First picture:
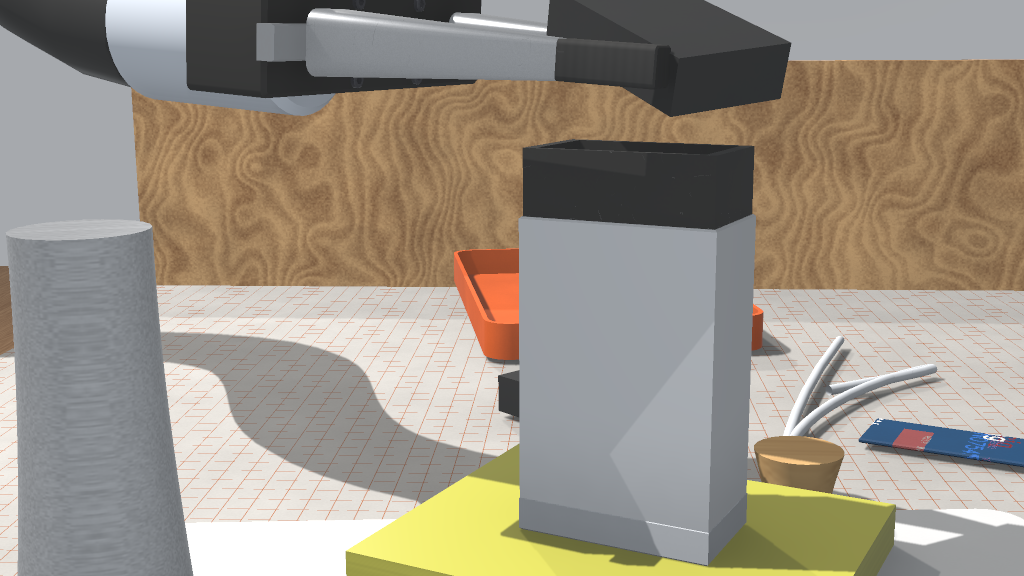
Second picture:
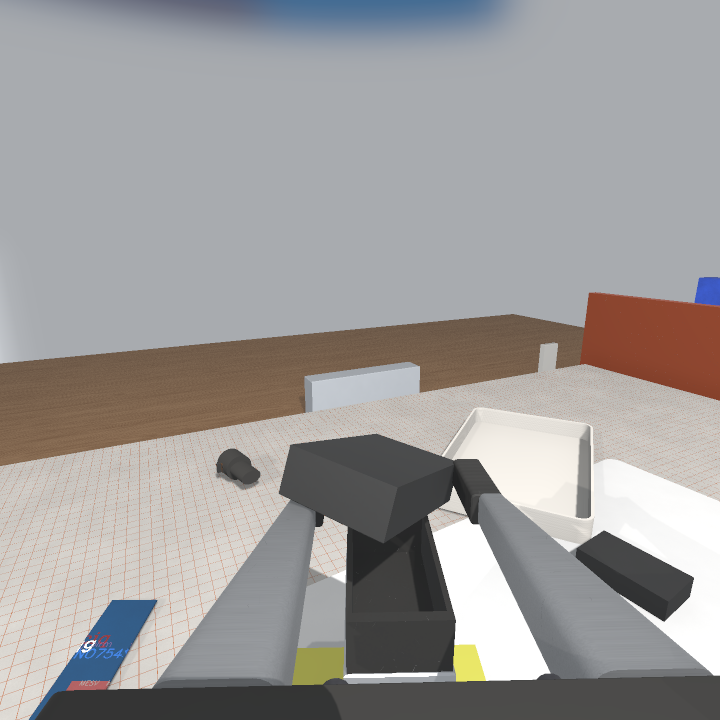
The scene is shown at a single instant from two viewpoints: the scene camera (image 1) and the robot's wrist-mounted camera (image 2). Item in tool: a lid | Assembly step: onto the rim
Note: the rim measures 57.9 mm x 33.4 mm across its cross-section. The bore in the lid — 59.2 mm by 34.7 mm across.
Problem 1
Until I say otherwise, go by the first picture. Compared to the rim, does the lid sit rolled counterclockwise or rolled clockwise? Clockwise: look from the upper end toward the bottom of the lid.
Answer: clockwise
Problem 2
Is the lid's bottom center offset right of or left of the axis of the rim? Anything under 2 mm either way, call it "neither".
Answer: right
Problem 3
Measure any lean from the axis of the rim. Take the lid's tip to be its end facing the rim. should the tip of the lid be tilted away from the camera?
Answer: no
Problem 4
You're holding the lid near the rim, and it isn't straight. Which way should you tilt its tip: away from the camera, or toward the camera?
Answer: toward
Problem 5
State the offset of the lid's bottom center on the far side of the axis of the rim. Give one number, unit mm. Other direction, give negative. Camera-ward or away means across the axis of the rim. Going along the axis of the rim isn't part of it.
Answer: 5.2
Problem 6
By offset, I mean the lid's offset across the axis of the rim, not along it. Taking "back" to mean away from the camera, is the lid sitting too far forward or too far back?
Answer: too far back
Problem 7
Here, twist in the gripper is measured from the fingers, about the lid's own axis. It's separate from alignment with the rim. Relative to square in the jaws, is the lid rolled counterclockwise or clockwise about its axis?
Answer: clockwise
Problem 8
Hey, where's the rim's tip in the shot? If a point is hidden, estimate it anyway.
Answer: (638, 146)
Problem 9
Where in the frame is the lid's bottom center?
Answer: (658, 68)
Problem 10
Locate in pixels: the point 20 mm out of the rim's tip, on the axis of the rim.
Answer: (640, 76)
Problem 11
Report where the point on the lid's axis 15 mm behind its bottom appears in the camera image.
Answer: (665, 18)
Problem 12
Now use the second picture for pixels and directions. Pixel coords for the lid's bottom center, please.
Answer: (373, 498)
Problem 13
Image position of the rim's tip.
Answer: (392, 555)
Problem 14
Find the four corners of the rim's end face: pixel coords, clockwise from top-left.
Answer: (347, 510), (425, 508), (455, 620), (345, 622)
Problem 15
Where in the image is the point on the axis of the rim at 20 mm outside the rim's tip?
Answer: (393, 507)
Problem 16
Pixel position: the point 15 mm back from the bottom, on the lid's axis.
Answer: (383, 457)
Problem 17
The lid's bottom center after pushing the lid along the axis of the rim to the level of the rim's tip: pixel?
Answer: (373, 550)
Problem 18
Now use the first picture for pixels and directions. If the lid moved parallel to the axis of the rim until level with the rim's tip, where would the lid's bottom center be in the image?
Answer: (657, 145)
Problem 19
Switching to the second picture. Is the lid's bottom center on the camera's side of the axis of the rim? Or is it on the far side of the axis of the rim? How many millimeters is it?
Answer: far side, 2.4 mm
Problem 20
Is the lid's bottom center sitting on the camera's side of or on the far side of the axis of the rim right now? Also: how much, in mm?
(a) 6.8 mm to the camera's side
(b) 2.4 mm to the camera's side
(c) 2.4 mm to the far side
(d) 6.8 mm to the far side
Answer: c
